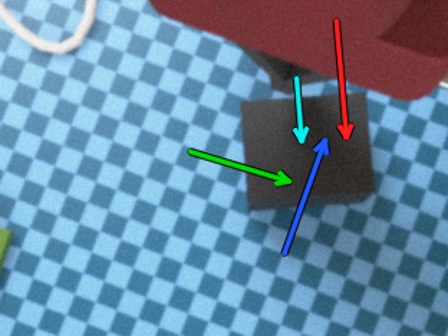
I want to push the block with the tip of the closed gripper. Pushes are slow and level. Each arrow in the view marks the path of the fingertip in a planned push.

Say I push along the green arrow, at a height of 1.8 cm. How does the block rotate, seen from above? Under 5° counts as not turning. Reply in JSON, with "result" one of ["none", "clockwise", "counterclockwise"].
{"result": "counterclockwise"}
